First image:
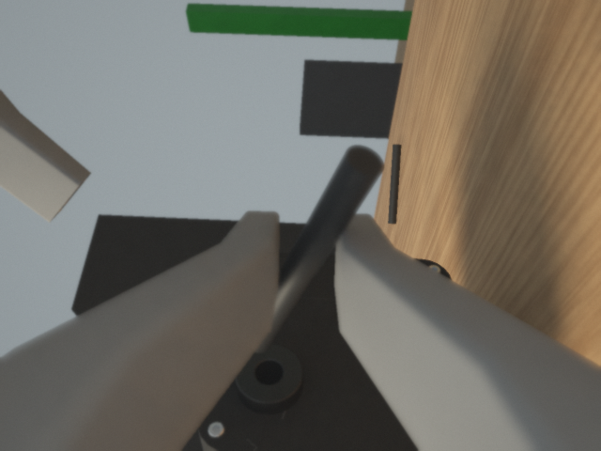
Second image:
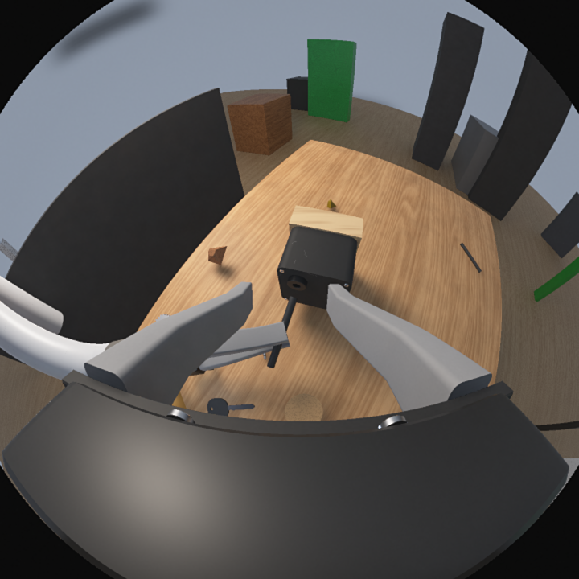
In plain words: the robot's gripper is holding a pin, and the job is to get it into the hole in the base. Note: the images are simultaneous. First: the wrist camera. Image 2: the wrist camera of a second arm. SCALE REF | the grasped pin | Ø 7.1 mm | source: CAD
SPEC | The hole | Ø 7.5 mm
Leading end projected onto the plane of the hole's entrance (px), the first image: (259, 367)
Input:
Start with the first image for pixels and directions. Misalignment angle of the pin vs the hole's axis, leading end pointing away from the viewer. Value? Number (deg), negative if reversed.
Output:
8
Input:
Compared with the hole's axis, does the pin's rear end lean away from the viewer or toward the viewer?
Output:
Toward
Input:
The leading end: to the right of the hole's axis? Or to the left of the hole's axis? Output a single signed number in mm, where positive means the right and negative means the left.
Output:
-2.4
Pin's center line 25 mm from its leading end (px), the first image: (289, 287)
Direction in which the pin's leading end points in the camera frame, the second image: [0.31, -0.95, 0.09]
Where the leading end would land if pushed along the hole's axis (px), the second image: (297, 284)
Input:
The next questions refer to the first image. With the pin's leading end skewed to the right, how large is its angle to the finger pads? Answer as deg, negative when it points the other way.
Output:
-19
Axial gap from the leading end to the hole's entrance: 12.8 mm
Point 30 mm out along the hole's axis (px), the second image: (287, 316)
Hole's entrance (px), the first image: (269, 371)
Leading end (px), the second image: (293, 297)
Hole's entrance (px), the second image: (296, 286)
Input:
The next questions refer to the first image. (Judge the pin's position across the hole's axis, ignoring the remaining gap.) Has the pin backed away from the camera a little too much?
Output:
Yes
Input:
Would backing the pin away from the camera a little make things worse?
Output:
Yes
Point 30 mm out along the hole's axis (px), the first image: (265, 300)
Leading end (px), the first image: (257, 339)
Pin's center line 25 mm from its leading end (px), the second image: (284, 324)
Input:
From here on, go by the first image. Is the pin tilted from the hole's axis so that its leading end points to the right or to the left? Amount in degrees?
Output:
Left, 18°
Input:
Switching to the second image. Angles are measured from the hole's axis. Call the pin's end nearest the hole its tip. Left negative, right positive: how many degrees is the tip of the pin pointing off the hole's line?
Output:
2°
